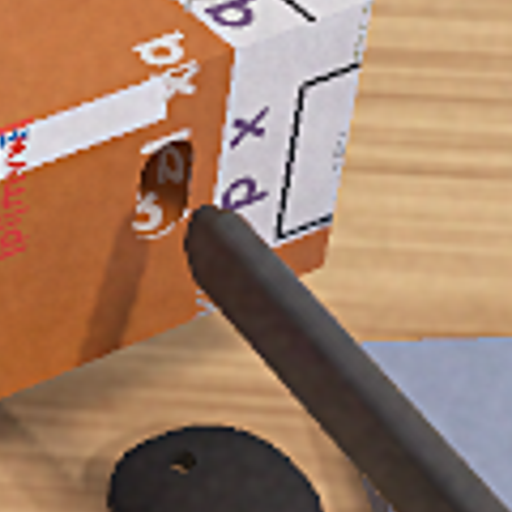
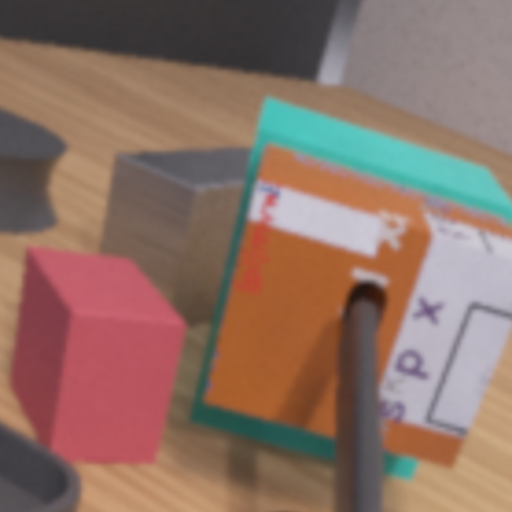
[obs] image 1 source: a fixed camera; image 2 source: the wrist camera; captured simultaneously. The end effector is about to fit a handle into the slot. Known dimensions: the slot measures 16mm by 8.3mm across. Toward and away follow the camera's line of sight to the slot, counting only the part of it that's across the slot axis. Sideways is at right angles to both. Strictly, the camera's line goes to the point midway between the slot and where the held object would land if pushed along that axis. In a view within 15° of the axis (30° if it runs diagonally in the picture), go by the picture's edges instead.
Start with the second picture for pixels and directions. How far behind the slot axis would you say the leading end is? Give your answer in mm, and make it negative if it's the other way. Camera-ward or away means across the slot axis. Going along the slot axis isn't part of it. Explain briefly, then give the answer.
The second picture: leading end at (356, 322), slot at (361, 318)
The first picture: leading end at (196, 225), slot at (164, 189)
Let g be the gap along the axis, d the offset away from the second picture's camera, and s the offset to the right in the second picture
s ≈ -1.0 mm
In the second picture it looks 0.6 mm out along the axis: 0.31 g + 0.95 d + 0.01 s = 0.6
In the first picture it looks 5.9 mm out along the axis: 0.81 g + 0.57 d + 0.13 s = 5.9
Solving: g = 9.1 mm, d = -2.3 mm
Final answer: -2.3
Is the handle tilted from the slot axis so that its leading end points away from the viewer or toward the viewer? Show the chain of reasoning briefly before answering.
Leading end at (356, 322)
50 mm back along its center line: (357, 470)
If it were straight, that would be at (369, 428)
The difference has a component of 41.6 px away from the viewer
At about 5.9 px/mm, that's 41.6 / 5.9 = 7.1 mm
Its back end leans asin(7.1 / 50) = 8° that way, so its leading end points toward the viewer
Final answer: toward
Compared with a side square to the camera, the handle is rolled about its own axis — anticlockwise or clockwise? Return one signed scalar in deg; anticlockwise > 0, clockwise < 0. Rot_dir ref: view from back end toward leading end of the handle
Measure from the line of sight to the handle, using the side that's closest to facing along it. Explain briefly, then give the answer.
Across its leading end, its midline runs from (348, 320) to (364, 324)
Square to the camera, that would run from (348, 322) to (364, 322)
So it's rolled about 19° clockwise
Final answer: -19
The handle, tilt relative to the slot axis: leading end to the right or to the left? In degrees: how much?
right, 3°
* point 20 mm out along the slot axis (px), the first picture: (264, 282)
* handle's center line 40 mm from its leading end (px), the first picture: (408, 463)
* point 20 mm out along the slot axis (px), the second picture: (365, 352)
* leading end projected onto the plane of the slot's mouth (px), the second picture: (354, 308)
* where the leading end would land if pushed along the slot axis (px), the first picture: (153, 184)
